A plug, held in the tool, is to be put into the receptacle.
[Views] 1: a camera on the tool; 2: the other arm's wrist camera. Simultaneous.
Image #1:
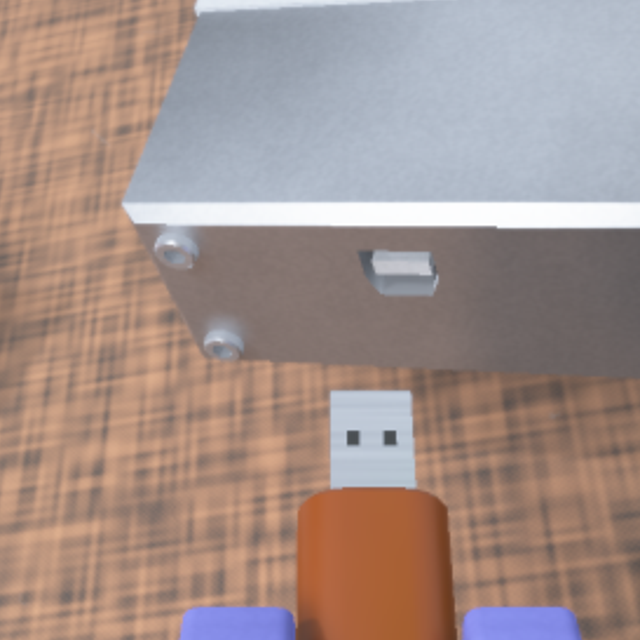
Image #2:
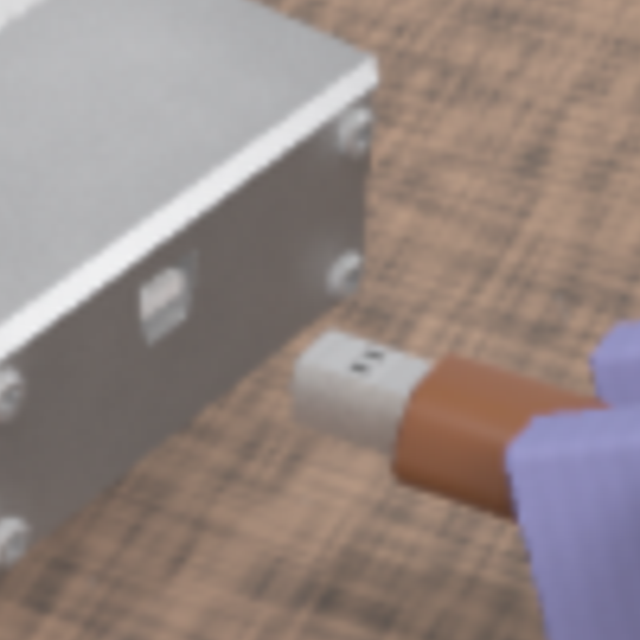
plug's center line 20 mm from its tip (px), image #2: (498, 441)
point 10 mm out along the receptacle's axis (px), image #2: (247, 341)
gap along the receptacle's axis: 17.3 mm
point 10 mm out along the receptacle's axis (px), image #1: (383, 348)
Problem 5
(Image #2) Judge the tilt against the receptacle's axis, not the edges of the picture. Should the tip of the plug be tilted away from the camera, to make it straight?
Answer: Yes
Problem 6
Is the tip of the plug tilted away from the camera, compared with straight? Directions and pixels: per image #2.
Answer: No
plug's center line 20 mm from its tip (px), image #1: (374, 592)
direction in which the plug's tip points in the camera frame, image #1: [0.00, -0.79, 0.61]
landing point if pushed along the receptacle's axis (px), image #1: (399, 276)
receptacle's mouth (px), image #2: (167, 300)
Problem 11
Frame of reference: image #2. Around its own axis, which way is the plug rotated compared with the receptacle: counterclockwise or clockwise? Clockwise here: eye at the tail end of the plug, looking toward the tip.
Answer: clockwise
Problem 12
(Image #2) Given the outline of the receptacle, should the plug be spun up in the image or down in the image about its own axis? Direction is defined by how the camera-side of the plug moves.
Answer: down
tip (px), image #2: (306, 377)
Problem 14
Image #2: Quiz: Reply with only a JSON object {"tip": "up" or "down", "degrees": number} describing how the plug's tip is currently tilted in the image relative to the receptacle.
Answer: {"tip": "down", "degrees": 8}
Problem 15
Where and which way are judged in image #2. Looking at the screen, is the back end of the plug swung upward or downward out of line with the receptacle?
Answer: upward
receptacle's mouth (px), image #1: (400, 273)
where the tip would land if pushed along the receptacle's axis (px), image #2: (166, 305)
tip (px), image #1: (369, 409)
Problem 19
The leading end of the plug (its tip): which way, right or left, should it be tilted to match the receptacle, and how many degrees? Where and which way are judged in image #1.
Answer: Right, 12°
